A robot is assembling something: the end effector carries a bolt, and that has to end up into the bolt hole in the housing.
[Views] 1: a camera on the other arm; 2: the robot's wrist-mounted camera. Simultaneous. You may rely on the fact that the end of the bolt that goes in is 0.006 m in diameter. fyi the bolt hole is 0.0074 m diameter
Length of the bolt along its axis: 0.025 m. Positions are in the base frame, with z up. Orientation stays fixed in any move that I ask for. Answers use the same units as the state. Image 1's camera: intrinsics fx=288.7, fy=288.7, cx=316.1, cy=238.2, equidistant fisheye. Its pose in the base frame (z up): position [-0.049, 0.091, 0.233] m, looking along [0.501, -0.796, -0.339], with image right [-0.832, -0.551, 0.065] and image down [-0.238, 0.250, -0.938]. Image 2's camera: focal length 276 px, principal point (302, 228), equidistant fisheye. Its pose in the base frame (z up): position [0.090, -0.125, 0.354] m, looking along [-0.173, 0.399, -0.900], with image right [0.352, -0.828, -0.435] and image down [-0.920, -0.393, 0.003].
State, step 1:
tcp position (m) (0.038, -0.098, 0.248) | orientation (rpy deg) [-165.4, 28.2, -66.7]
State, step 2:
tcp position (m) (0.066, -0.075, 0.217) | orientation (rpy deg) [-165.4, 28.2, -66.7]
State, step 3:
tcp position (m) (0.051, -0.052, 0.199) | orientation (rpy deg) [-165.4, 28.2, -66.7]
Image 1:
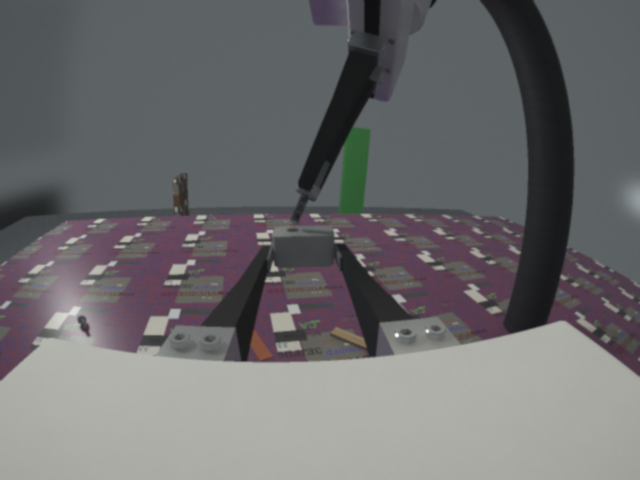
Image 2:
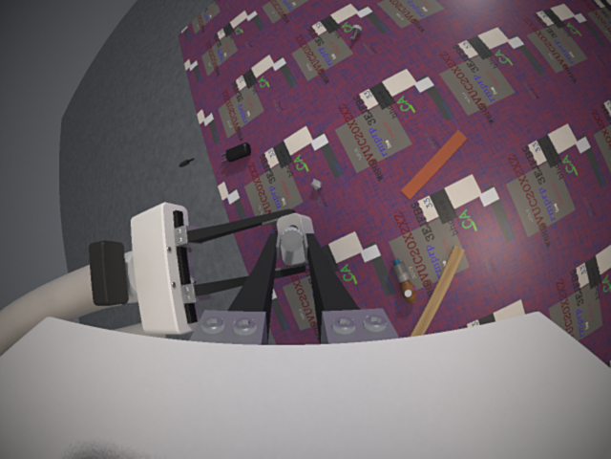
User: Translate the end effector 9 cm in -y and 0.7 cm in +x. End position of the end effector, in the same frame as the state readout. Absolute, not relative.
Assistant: (0.058, -0.142, 0.199)
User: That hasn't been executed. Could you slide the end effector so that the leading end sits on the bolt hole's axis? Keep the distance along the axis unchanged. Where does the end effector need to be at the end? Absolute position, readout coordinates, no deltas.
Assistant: (0.050, -0.051, 0.199)
